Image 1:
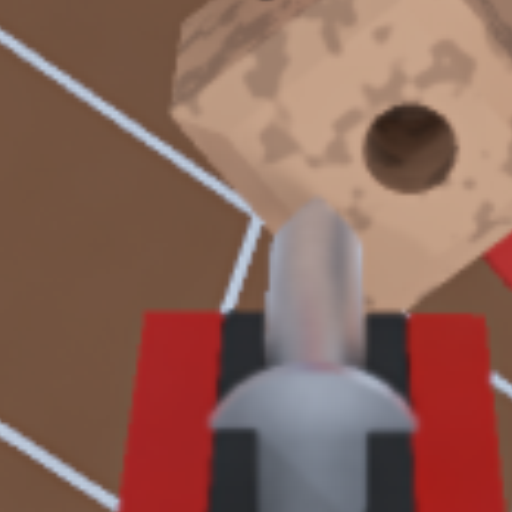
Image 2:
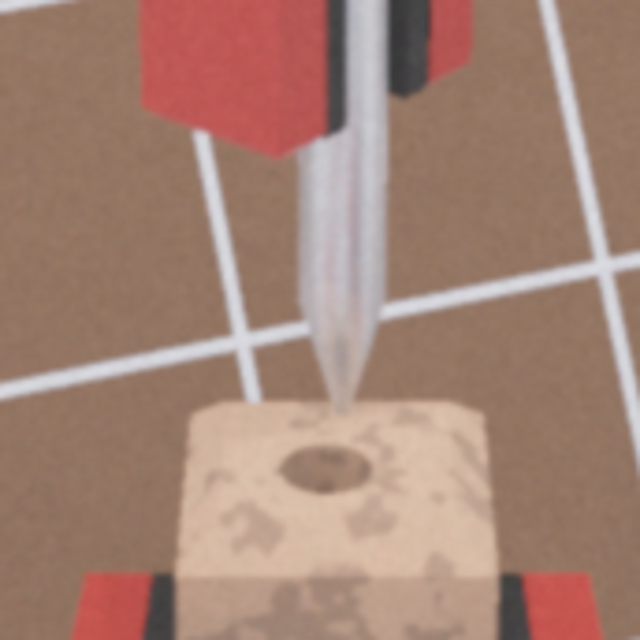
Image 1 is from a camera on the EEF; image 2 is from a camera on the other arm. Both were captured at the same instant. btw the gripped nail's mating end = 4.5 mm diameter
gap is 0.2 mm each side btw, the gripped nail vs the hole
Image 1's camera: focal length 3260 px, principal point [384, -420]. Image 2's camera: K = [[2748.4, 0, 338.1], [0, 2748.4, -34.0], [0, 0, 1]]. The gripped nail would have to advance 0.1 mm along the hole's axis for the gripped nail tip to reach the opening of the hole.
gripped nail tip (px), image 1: [317, 201]
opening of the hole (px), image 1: [410, 149]
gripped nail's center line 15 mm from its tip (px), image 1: [314, 328]
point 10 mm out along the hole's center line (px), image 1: [414, 228]
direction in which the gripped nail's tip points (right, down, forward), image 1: [-0.01, -0.20, 0.98]
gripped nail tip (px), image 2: [342, 412]
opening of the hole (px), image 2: [326, 468]
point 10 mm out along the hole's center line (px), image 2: [326, 296]
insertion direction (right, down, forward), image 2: [0.00, 0.93, 0.36]
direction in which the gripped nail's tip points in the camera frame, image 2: [0.00, 0.93, 0.36]
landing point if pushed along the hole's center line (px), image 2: [342, 414]
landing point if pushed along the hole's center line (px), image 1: [317, 200]
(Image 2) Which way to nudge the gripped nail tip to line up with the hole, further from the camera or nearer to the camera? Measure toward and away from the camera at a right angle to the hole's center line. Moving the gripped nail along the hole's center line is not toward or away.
nearer
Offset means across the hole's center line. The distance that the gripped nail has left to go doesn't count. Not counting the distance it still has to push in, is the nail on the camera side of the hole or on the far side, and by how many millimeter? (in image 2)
On the far side, 5 mm.
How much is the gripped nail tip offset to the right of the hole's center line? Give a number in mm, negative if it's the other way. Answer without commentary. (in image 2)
1
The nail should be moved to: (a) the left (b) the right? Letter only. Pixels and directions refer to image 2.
a
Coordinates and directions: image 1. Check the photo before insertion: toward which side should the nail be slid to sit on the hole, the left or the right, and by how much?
The right, 5 mm
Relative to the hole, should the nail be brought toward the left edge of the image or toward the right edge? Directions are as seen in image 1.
It should be brought toward the right edge.
